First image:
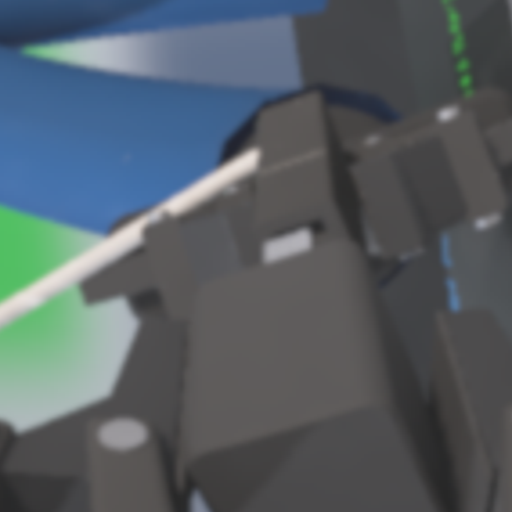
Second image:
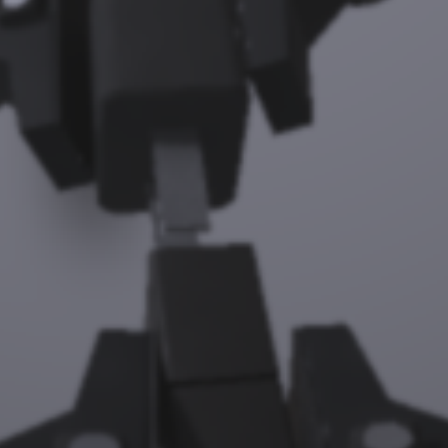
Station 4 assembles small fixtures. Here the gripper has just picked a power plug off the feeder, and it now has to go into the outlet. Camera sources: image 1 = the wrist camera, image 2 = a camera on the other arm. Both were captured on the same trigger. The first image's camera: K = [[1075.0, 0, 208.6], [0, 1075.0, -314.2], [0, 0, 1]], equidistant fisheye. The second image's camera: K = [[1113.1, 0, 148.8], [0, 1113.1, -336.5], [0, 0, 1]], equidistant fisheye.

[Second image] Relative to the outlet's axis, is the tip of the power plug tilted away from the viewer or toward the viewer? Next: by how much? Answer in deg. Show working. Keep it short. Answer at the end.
Tip at x=183, y=258
50 mm back along its center line: x=154, y=9
If it were straight, that would be at x=150, y=23
The difference has a component of 13.6 px toward the viewer
At about 4.49 px/mm, that's 13.6 / 4.49 = 3.0 mm
Its back end leans asin(3.0 / 50) = 3° that way, so its tip points away from the viewer
Final answer: Away, 3 deg

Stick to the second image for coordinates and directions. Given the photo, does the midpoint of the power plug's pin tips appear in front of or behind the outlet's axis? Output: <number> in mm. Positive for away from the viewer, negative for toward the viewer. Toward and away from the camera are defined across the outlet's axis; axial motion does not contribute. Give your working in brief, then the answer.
The second image: tip at x=183, y=258, outlet at x=196, y=293
The first image: tip at x=304, y=274, outlet at x=316, y=268
Let g be the gap along the axis, d the offset away from the second image's camera, and s the offset to the right in the second image
s ≈ -1.0 mm
In the second image it looks 5.1 mm out along the axis: 0.82 g - 0.57 d = 5.1
In the first image it looks 0.6 mm out along the axis: 0.48 g - 0.87 d - 0.13 s = 0.6
Solving: g = 9.5 mm, d = 4.7 mm
Final answer: 4.7

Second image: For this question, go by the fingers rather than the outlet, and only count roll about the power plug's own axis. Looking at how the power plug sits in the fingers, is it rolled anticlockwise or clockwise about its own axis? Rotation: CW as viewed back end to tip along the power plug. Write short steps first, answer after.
Across its tip, its midline runs from x=159, y=259 to x=206, y=257
Square in the fingers, that would run from x=160, y=264 to x=206, y=253
So it's rolled about 21° anticlockwise
Final answer: Anticlockwise

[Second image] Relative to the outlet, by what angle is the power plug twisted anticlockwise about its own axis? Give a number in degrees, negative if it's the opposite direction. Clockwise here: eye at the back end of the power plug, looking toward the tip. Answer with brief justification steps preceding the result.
Across its tip, its midline runs from x=159, y=259 to x=206, y=257
Matched to the outlet, that would run from x=159, y=259 to x=206, y=257
So it's rolled about 0°
Final answer: 0

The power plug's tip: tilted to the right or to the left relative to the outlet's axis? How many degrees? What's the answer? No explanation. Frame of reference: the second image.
Left, 1 deg
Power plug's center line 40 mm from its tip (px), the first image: x=323, y=457
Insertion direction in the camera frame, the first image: [0.06, 0.05, 1.00]
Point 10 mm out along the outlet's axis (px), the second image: x=187, y=234
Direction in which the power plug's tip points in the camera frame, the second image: [0.07, 0.43, -0.90]
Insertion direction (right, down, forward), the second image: [0.09, 0.38, -0.92]
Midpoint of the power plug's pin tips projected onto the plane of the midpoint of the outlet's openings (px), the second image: x=191, y=313
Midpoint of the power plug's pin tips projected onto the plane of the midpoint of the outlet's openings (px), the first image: x=303, y=244

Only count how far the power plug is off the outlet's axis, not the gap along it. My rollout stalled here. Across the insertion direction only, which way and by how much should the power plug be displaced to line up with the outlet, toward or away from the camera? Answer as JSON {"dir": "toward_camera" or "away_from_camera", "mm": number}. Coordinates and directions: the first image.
{"dir": "away_from_camera", "mm": 4.3}

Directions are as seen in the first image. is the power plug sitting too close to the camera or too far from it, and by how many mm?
too close to the camera, 4.3 mm
